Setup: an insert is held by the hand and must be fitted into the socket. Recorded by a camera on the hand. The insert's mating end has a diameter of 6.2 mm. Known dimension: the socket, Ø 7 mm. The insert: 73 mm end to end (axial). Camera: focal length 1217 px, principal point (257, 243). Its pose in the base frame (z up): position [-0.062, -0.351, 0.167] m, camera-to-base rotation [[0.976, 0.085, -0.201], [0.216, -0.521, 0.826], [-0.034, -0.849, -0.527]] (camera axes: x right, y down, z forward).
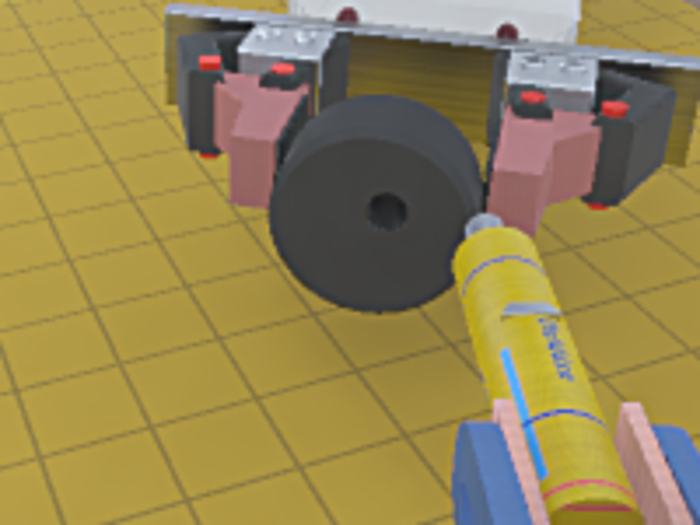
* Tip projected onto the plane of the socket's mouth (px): (485, 215)

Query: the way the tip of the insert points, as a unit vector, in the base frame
[-0.21, 0.98, -0.05]
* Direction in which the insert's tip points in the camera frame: [0.00, -0.49, 0.87]
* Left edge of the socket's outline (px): (366, 208)
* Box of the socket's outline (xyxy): [366, 193, 407, 230]

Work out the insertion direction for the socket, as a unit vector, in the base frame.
[0.00, 1.00, -0.06]
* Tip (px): (484, 229)
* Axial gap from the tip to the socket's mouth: 5.1 mm

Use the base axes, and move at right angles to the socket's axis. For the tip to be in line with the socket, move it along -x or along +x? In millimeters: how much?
16.4 mm -x
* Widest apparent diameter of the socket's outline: 42 px
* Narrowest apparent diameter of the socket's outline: 37 px

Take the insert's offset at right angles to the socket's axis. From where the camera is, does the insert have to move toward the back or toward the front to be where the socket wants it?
back

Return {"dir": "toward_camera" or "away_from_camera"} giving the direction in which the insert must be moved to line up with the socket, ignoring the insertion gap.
{"dir": "away_from_camera"}

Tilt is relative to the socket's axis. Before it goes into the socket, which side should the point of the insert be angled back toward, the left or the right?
It should be angled back toward the right.

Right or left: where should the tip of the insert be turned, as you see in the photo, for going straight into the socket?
right

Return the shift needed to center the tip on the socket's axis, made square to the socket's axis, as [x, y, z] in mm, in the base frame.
[-16.4, -0.1, -0.9]
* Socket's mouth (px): (387, 212)
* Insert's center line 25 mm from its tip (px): (511, 312)
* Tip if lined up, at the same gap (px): (383, 226)
